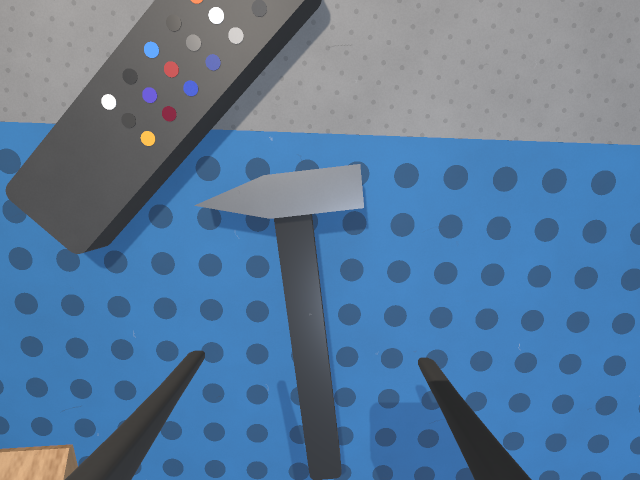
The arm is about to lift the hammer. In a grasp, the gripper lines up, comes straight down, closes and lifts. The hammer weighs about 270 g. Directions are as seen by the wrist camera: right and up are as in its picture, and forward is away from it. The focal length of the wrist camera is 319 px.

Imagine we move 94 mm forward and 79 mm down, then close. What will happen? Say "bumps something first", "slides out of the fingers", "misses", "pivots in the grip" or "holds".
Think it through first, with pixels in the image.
Open fingertips: (260, 427) and (372, 430)
Their height above the table: 6 mm
Way in: clear.
The fingers overlap it by 10 mm from their tips.
Width at the pads: 19 mm
Once gripped, the pads press on it about 5° from head-on.
Weight: about 270 g
Center of mass: (297, 212), 135 mm horizontally from the middle of where it's gripped
That's more twist than the pads can resist.
Answer: pivots in the grip

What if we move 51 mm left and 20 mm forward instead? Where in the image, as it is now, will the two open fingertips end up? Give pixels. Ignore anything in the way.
(92, 336) and (271, 342)

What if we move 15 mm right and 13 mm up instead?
(250, 316) and (462, 322)

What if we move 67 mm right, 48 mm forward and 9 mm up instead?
(383, 300) and (528, 305)

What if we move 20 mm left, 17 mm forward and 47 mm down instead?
(169, 463) and (352, 469)

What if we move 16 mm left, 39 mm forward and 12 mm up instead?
(200, 296) and (354, 301)

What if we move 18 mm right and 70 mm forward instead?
(285, 308) and (411, 312)

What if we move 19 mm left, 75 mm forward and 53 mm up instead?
(218, 211) and (342, 216)
